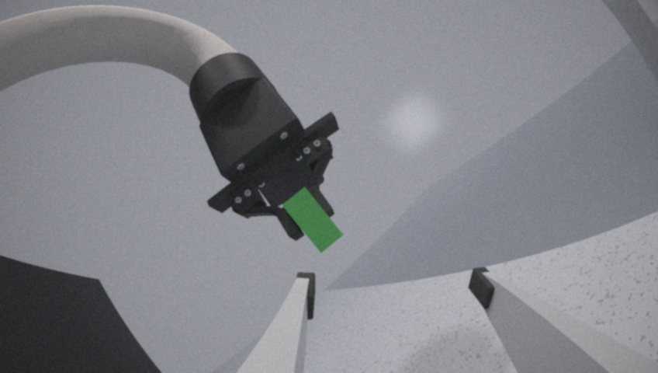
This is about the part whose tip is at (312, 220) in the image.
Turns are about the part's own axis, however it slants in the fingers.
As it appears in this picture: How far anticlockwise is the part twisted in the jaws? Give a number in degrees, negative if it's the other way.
+4
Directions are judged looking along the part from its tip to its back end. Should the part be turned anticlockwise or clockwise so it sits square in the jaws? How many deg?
4 deg clockwise
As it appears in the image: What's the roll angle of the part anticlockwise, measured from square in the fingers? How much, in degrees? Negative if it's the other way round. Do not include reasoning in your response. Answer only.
+4
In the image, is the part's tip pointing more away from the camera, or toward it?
toward
